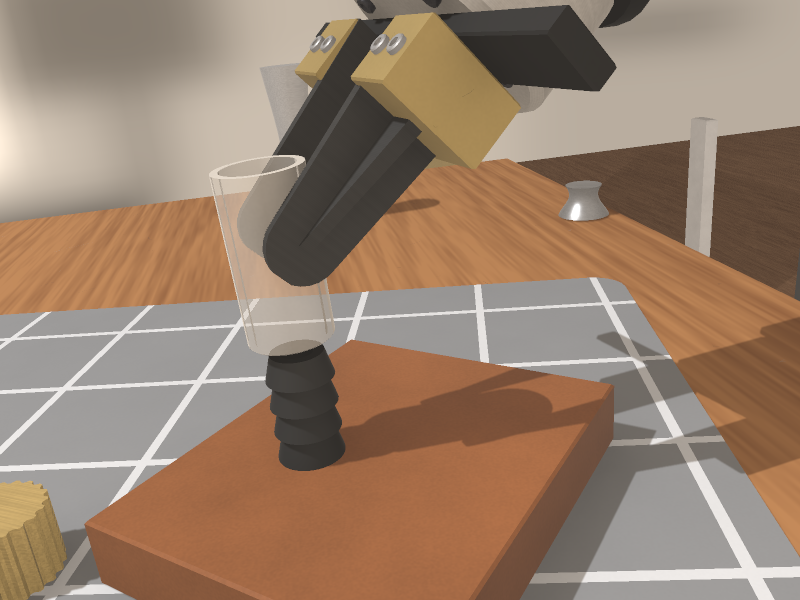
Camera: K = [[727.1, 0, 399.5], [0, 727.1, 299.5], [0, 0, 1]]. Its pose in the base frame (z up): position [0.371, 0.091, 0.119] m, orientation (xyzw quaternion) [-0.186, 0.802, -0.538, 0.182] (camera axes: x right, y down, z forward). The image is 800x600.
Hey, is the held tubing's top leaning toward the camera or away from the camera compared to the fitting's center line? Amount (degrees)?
toward, 1 degree
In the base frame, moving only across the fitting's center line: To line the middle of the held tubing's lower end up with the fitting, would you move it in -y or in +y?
+y
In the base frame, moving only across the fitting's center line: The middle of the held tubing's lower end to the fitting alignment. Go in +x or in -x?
-x
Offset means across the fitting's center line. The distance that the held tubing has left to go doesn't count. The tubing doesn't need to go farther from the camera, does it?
No, it doesn't.
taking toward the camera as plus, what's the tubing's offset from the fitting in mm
-2.0 mm
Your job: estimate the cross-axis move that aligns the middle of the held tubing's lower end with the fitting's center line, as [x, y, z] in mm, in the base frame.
[-1.7, 1.1, 0.0]
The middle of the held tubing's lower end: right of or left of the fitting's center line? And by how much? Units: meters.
left, 0.0005 m
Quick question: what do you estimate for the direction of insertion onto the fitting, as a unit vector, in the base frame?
[0.00, 0.00, -1.00]
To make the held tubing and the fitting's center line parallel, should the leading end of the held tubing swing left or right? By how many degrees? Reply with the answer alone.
left, 2 degrees
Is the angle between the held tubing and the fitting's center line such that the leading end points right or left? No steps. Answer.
right
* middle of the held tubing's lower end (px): (291, 335)
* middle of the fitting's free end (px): (296, 351)
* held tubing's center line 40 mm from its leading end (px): (259, 174)
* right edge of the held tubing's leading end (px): (334, 327)
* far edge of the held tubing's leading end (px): (289, 319)
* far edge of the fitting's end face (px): (294, 340)
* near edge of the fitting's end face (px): (298, 362)
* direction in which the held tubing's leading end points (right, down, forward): [0.13, 0.91, 0.38]
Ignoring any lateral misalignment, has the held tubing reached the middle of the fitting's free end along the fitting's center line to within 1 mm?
no
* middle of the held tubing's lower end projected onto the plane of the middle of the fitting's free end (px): (293, 348)
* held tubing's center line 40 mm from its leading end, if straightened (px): (266, 172)
